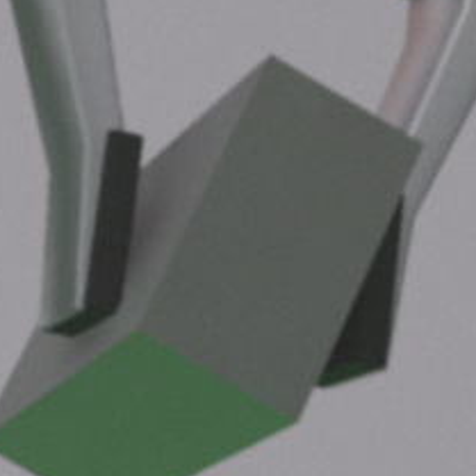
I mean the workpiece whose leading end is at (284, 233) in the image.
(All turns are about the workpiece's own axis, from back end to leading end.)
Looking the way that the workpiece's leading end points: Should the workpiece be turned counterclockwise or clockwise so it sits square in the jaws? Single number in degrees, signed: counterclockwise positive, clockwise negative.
-19.2
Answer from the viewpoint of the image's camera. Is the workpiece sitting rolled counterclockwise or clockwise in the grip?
clockwise
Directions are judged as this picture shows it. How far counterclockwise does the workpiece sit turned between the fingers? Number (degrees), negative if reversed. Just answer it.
-19.2
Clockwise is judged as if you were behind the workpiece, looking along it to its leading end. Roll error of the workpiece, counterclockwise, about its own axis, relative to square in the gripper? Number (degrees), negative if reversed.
19.2
